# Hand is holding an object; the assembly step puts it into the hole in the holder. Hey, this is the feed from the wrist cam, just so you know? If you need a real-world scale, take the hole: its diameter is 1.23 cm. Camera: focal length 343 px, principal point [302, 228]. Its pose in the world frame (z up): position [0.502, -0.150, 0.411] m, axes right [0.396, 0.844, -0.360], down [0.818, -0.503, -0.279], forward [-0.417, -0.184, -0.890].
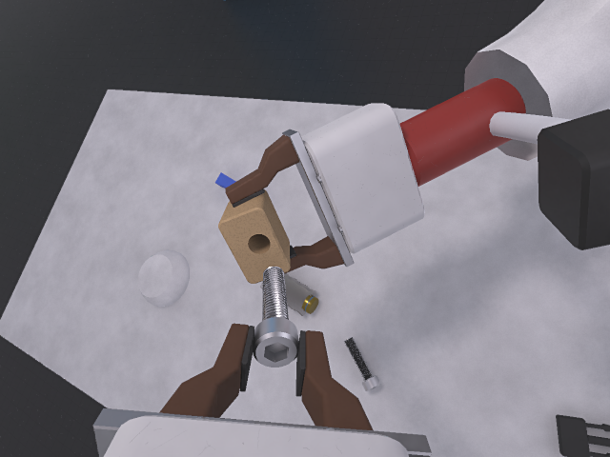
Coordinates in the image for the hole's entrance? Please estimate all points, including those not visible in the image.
[259, 244]
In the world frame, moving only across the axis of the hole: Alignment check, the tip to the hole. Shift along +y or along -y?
+y
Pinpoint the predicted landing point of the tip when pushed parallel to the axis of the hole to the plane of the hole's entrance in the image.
[274, 266]
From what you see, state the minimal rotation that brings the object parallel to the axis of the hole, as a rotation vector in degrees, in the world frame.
[1, -2, -1]
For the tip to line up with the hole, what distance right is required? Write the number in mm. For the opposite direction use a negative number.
-10
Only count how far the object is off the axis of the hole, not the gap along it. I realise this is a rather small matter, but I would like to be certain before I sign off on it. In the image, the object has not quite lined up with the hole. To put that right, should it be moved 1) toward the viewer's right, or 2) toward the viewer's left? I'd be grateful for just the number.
2
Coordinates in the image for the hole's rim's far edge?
[258, 253]
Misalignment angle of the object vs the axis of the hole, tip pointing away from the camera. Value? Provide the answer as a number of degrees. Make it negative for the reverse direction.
0
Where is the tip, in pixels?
[273, 274]
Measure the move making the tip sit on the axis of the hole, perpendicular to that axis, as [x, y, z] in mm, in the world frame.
[-11.0, 1.0, 11.8]
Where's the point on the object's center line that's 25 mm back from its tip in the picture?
[274, 303]
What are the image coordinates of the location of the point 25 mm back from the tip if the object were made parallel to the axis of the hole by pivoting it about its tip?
[272, 302]
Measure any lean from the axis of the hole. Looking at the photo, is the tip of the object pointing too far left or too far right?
It's pointing too far left.
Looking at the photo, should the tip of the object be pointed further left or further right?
It should be pointed further right.
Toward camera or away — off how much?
13 mm away from the camera.
